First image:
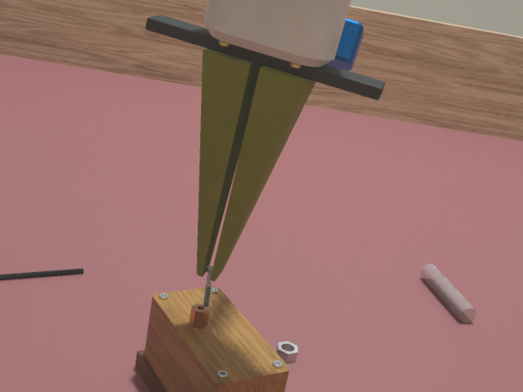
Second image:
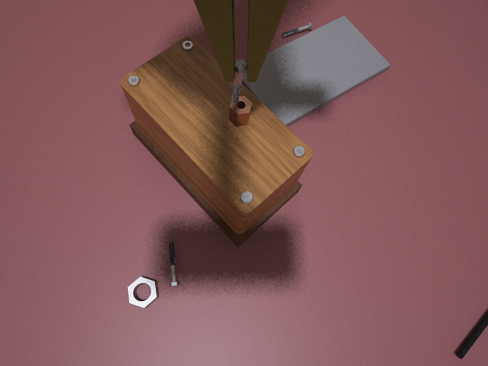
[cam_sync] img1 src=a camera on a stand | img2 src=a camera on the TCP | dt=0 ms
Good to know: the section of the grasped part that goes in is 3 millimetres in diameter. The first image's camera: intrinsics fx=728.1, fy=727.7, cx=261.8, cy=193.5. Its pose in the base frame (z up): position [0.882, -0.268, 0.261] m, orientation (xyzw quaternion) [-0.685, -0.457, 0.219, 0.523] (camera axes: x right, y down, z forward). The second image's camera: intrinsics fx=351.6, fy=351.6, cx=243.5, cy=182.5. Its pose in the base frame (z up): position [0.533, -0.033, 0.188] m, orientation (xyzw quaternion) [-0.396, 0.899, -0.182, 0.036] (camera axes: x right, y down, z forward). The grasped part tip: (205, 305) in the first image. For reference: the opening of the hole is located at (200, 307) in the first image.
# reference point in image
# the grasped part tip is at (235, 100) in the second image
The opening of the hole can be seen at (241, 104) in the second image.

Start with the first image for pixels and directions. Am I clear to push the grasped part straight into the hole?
No. Shift the grasped part 2.5 mm to the left and 1.0 mm further from the camera. Then push it straight in.
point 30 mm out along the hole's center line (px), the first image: (209, 258)
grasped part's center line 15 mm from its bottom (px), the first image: (209, 280)
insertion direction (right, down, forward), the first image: [-0.18, 0.92, 0.36]
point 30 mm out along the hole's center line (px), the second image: (247, 55)
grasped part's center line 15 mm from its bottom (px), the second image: (238, 78)
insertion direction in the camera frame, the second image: [-0.08, 0.36, 0.93]
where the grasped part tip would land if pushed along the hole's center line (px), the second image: (234, 103)
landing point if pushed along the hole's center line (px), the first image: (205, 309)
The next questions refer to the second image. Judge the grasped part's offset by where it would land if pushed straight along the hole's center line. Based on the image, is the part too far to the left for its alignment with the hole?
Yes
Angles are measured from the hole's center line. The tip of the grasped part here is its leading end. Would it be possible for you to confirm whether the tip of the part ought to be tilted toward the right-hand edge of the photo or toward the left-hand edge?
It ought to be tilted toward the right-hand edge.
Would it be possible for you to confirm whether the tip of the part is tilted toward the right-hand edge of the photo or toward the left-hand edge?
It is tilted toward the left-hand edge.
